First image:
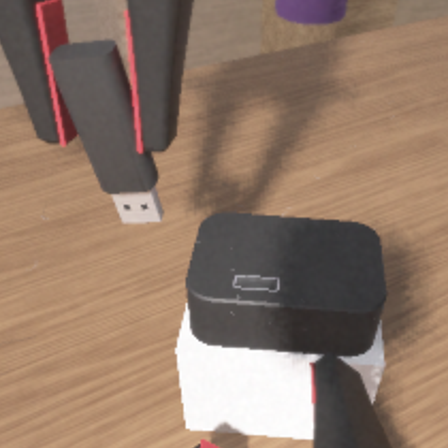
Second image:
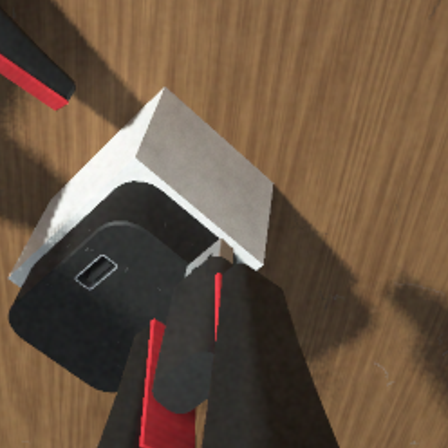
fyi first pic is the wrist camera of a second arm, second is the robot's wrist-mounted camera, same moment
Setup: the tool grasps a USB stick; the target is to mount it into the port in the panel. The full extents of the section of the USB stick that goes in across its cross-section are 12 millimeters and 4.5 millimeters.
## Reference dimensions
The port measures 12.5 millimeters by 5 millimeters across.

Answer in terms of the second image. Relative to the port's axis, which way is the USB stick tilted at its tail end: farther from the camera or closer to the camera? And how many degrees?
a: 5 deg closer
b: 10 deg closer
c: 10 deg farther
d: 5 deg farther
b

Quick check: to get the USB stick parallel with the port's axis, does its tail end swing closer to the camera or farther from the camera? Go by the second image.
farther

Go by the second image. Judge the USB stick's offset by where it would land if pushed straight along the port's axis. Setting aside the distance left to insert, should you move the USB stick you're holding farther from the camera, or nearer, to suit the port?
Farther

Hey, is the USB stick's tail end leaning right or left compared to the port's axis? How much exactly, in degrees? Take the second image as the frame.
1 deg right

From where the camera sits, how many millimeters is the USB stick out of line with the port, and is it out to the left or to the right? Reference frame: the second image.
26.8 mm, to the right

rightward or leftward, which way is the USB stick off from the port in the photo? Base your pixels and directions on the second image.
rightward
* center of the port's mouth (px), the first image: (256, 283)
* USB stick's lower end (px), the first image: (143, 218)
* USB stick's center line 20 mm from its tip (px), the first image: (121, 158)
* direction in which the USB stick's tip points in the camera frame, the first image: [0.13, 0.61, 0.78]
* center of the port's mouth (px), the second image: (96, 272)
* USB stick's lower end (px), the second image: (210, 257)
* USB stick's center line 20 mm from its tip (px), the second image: (203, 302)
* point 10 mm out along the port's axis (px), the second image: (86, 296)
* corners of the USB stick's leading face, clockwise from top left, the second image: (186, 266), (221, 236), (234, 249), (199, 278)
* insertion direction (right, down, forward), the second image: [0.15, -0.59, 0.80]
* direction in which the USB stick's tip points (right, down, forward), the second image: [0.09, -0.46, 0.89]
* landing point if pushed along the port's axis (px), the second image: (216, 230)
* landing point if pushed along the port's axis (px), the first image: (148, 248)

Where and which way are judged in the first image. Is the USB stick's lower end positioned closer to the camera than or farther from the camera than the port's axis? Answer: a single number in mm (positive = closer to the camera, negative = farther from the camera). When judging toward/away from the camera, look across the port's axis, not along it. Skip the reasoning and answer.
-18.9

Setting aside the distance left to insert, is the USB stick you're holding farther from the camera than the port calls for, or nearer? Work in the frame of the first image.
Farther

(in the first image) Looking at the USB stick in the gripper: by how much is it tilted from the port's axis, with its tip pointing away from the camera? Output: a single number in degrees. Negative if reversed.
+2

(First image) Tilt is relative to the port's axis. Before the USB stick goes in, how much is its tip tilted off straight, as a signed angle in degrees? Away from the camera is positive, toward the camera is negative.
+2°
